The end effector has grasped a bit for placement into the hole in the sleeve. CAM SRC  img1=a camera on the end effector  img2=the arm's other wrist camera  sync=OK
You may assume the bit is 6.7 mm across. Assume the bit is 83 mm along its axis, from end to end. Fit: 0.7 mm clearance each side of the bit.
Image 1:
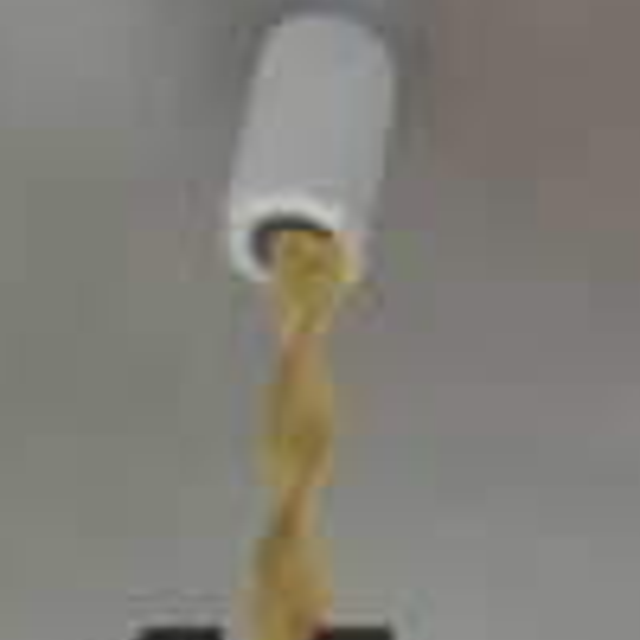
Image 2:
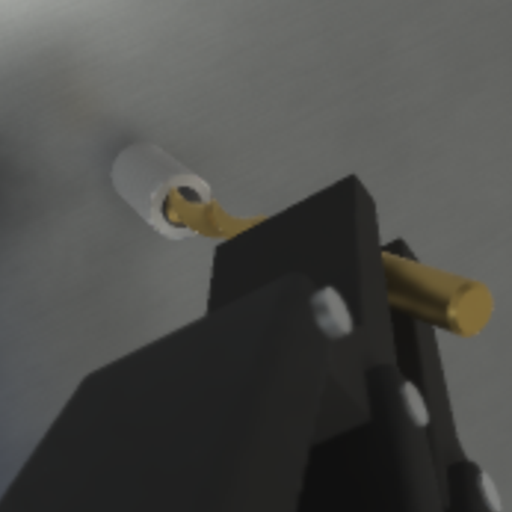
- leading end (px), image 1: [311, 245]
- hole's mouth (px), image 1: [294, 247]
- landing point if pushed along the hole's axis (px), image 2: [172, 203]
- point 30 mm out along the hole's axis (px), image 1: [243, 505]
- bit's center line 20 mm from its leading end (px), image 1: [299, 435]
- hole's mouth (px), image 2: [182, 207]
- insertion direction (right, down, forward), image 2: [-0.43, -0.33, 0.84]

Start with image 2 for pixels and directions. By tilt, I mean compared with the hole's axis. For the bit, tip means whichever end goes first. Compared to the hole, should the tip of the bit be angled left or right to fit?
Right.
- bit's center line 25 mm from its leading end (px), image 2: [237, 227]

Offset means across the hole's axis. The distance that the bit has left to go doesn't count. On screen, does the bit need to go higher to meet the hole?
No

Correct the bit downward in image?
Yes
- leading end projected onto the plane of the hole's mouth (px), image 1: [312, 240]
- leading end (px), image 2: [174, 204]

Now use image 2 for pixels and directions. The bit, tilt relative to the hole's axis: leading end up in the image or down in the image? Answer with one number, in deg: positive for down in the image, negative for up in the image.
8

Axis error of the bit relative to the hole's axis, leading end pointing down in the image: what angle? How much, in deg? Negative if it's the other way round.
8
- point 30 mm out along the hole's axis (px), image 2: [246, 261]

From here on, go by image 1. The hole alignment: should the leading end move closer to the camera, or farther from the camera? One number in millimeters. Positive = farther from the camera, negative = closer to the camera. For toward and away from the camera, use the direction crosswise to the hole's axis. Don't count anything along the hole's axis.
1.4

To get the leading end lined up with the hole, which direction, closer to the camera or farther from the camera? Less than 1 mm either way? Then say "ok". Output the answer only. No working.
farther
